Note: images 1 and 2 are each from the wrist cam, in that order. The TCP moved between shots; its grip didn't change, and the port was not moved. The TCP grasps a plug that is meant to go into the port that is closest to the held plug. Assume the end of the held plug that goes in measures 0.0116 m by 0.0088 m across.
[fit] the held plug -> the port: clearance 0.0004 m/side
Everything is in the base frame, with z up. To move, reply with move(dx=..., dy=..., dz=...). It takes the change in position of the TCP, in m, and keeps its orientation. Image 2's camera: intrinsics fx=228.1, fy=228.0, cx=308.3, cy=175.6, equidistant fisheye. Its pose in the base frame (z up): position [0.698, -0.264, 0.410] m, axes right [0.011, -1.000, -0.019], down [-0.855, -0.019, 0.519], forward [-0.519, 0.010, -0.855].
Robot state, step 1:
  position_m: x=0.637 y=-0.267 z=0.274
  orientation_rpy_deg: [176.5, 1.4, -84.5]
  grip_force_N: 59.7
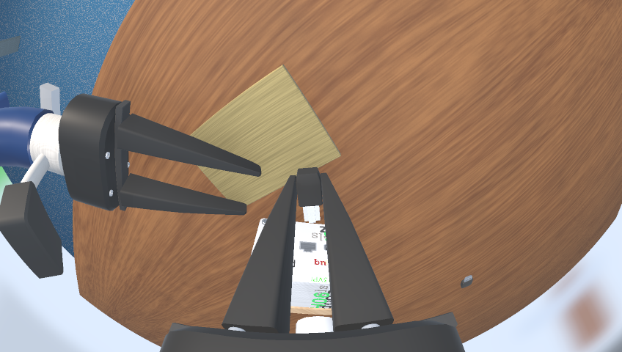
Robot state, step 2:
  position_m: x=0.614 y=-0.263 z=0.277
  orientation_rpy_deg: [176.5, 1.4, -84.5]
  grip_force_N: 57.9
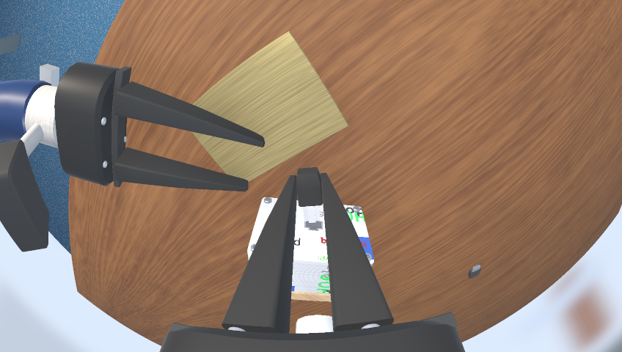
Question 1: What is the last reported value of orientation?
[176.5, 1.4, -84.5]
